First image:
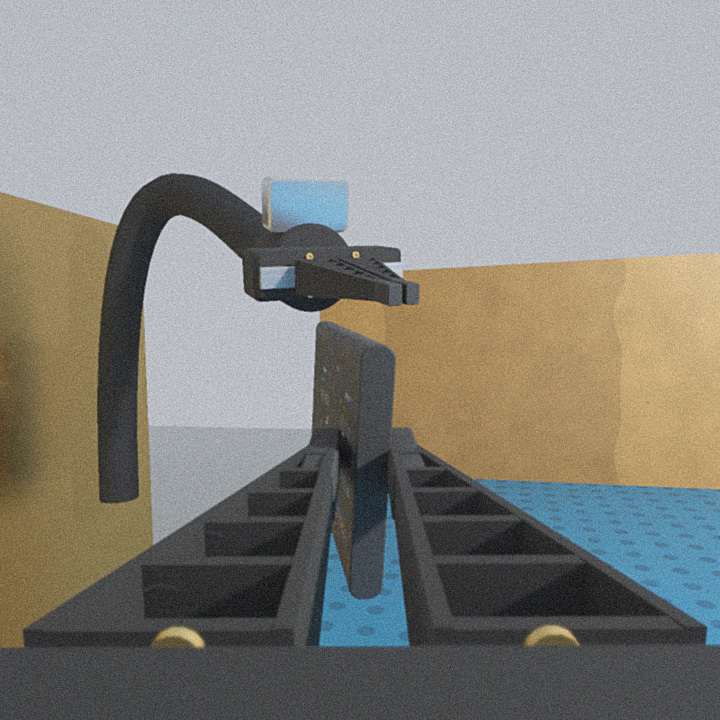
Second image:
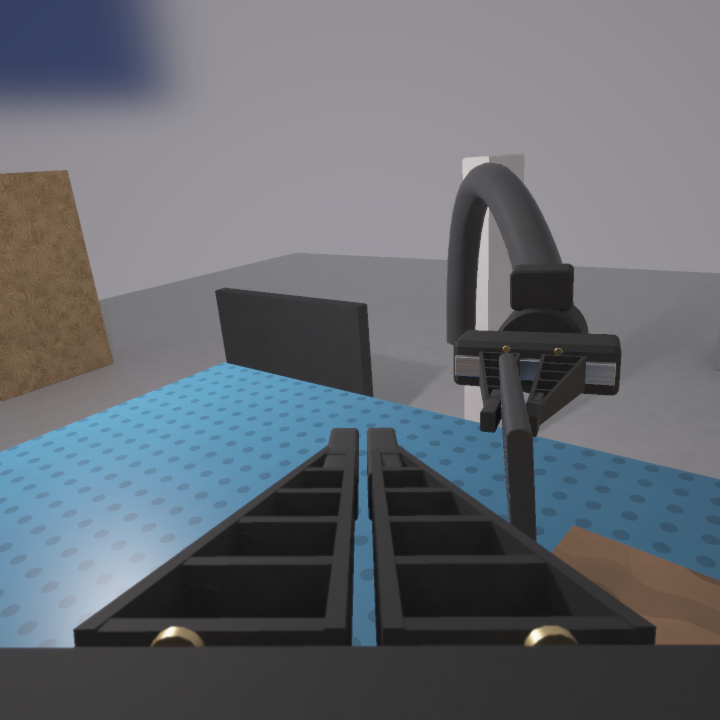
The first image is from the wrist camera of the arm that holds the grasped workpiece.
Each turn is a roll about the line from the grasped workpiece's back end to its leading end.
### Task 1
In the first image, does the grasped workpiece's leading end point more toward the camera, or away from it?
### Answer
away

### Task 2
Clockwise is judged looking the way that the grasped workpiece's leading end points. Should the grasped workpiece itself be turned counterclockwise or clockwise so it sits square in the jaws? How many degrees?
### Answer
3 degrees counterclockwise

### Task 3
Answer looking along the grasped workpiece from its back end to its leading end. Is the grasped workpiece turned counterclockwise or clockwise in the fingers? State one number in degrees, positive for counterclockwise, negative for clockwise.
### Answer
-3

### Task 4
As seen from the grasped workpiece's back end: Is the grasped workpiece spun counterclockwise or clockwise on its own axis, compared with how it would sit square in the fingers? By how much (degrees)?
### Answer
3 degrees clockwise
